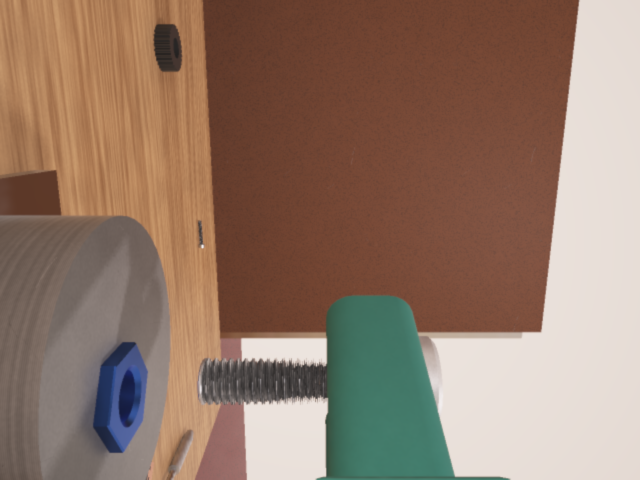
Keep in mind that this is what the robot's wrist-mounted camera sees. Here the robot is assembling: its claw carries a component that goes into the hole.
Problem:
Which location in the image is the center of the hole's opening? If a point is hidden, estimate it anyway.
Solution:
(130, 395)

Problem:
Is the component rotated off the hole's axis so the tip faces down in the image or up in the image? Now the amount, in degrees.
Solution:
0°

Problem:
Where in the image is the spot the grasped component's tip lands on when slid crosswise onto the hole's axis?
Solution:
(202, 395)

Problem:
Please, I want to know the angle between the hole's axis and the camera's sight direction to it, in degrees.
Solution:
70°

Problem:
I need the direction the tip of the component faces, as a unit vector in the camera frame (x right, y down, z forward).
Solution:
[-1.00, 0.00, 0.00]

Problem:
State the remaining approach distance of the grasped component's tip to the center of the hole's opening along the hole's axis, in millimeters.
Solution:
18.2 mm

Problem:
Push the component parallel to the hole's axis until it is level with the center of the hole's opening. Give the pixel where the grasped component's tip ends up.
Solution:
(131, 381)

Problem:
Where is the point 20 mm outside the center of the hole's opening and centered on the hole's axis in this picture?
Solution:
(209, 395)

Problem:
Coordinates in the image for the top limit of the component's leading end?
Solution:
(204, 358)

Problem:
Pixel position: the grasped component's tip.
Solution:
(202, 381)
